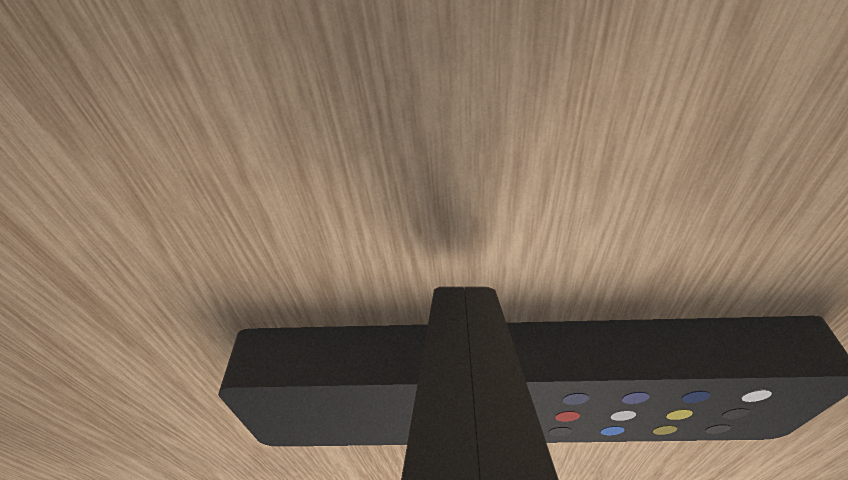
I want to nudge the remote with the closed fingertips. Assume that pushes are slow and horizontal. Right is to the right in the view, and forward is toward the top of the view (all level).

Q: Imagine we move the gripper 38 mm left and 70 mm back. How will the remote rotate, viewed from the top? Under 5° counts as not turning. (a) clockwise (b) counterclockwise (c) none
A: b

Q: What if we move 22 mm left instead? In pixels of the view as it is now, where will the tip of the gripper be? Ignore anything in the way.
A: [367, 296]

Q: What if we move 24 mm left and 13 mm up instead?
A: [350, 347]

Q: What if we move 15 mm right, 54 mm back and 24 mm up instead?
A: [508, 479]

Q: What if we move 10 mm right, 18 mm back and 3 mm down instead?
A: [496, 325]
